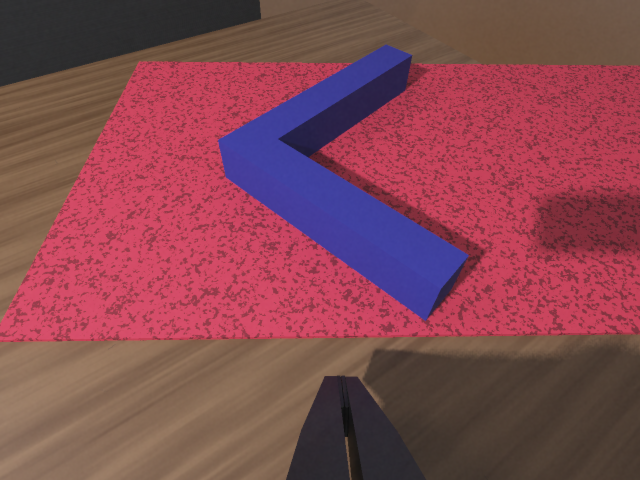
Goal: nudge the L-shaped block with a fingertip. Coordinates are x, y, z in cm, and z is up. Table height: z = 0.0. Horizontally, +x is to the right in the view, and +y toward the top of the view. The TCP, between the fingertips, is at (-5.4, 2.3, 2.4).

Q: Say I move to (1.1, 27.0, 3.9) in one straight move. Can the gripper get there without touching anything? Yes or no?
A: No
